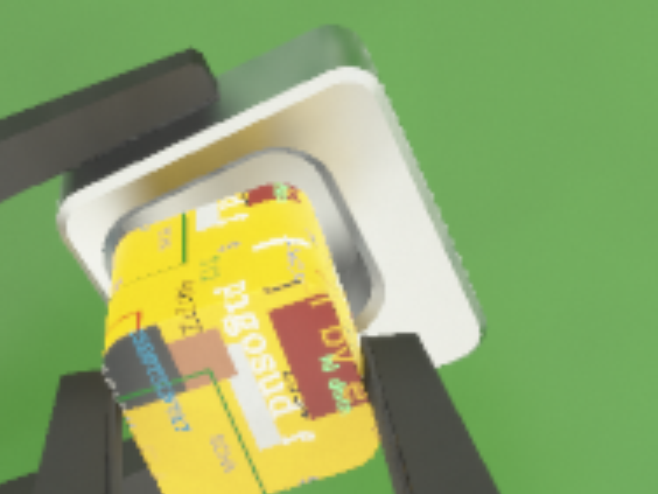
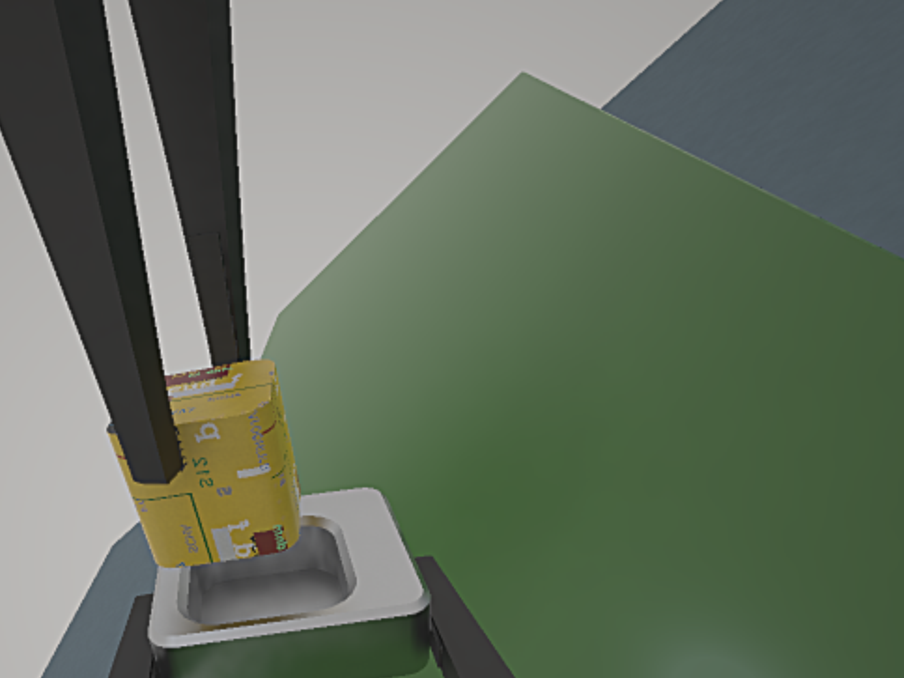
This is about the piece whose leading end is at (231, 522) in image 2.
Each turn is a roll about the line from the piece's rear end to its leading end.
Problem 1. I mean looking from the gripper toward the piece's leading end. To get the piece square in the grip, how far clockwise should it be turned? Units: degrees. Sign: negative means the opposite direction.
+14
